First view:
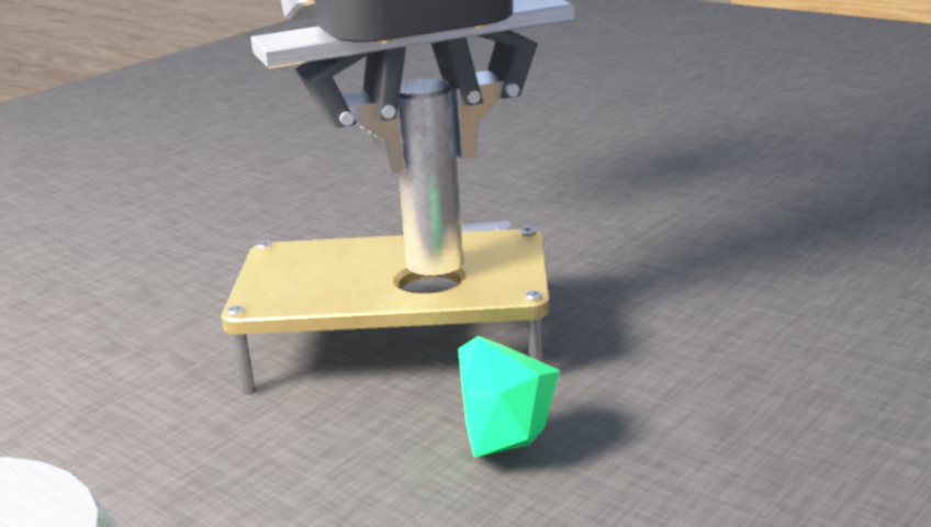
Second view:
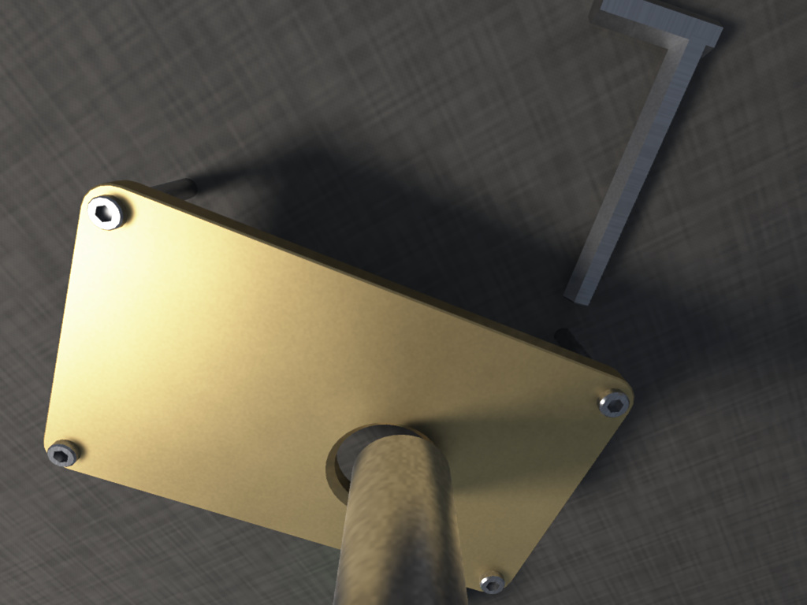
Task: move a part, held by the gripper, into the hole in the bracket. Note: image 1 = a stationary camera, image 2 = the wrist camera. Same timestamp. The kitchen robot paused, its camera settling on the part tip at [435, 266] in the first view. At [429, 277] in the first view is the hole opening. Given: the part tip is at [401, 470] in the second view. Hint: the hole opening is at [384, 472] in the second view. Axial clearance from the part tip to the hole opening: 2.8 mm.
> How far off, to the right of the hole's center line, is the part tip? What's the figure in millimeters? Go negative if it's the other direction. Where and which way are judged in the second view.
3.8

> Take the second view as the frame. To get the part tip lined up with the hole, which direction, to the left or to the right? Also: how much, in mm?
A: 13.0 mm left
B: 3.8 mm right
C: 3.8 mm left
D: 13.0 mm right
C

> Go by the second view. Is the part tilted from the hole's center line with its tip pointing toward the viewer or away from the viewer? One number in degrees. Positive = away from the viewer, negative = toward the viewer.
0

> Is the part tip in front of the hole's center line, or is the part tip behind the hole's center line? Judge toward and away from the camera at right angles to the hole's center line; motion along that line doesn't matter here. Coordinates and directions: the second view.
in front
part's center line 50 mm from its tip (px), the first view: [425, 142]
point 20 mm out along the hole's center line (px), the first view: [425, 229]
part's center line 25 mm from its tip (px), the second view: [400, 569]
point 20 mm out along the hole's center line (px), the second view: [381, 544]
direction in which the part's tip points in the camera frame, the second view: [0.00, -0.36, 0.93]
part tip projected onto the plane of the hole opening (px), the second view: [401, 462]
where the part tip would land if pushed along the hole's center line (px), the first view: [436, 272]

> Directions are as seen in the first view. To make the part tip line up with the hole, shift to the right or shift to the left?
left

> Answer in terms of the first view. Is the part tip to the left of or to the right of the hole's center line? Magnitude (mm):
right, 2.8 mm
